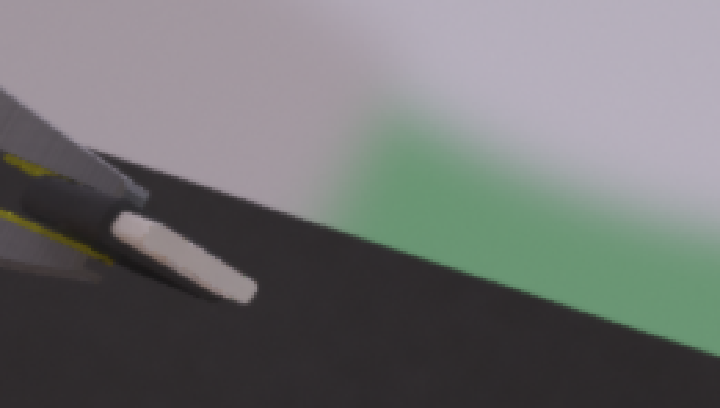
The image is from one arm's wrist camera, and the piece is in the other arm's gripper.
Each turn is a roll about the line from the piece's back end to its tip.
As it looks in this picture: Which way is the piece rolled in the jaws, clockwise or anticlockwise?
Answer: clockwise
